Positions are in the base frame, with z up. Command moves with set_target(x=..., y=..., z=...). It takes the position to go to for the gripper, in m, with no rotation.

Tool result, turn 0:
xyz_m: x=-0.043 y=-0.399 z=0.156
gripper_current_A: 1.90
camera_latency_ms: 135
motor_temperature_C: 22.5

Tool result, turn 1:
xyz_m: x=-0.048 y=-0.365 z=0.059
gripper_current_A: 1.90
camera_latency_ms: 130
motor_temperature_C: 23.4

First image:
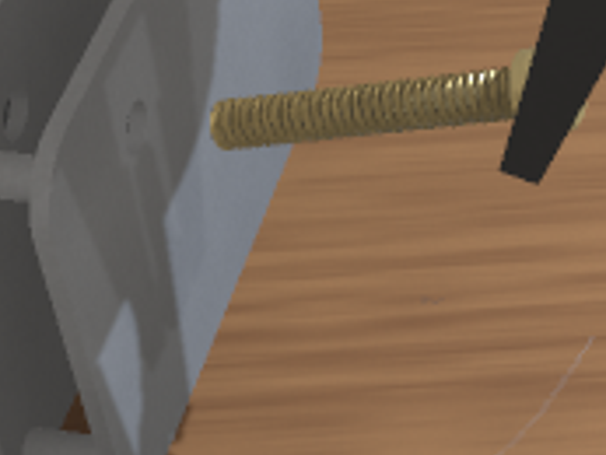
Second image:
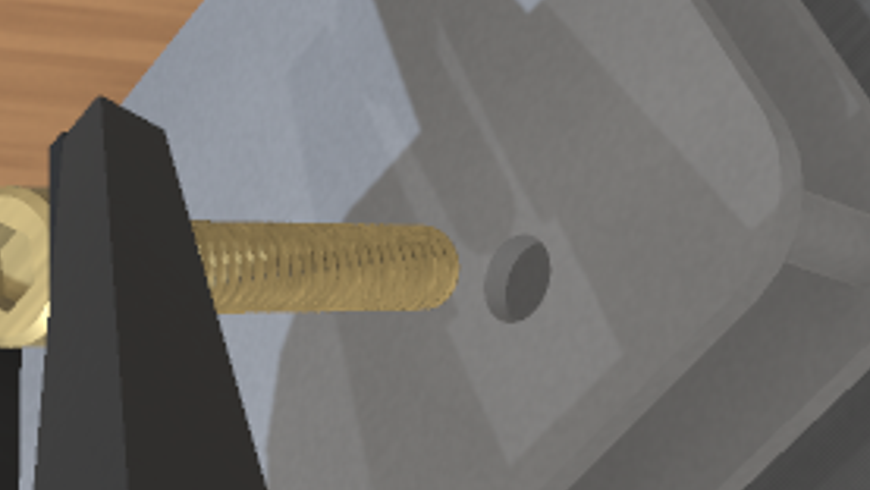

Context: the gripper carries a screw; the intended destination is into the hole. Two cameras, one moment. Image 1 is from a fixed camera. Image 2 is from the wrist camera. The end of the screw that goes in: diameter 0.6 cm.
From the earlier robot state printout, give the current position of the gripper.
x=-0.048 y=-0.365 z=0.059
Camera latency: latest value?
130 ms
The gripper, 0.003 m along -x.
set_target(x=-0.051, y=-0.365, z=0.059)
